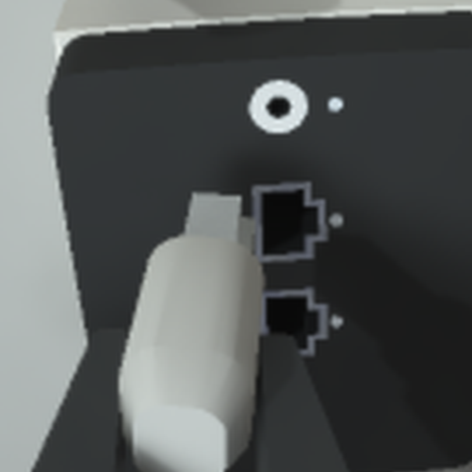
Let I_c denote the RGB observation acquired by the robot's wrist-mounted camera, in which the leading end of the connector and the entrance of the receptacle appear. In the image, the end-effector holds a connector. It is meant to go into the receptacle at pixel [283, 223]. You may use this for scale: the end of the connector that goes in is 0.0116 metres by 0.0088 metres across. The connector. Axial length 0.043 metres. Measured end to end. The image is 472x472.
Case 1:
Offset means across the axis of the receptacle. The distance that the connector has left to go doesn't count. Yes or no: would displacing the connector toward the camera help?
No

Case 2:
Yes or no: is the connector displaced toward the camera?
Yes

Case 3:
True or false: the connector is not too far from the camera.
True

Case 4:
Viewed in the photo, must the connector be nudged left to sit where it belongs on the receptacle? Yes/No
No

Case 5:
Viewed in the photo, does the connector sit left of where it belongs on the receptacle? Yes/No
Yes

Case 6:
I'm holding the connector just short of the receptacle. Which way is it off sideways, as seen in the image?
Left.

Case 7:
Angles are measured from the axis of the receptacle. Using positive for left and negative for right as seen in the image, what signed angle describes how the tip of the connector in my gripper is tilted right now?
-7°

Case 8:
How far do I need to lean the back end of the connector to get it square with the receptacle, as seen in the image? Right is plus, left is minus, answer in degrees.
7°

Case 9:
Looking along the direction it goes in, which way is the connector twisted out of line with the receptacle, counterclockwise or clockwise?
It's twisted 6° clockwise out of line.
